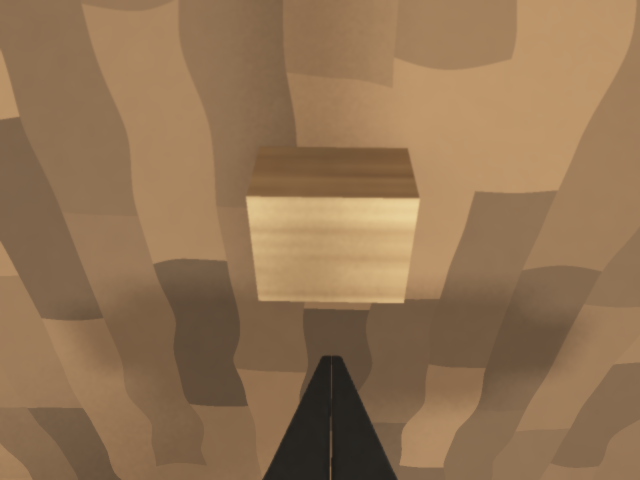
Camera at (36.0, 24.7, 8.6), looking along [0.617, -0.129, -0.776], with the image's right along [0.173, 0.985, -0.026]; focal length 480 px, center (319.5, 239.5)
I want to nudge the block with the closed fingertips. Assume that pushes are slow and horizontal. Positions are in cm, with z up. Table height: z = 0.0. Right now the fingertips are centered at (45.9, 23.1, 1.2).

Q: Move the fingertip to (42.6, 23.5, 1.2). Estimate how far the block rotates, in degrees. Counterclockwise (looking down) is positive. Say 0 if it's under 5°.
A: 0

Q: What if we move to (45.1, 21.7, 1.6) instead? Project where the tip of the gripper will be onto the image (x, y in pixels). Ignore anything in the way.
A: (267, 364)
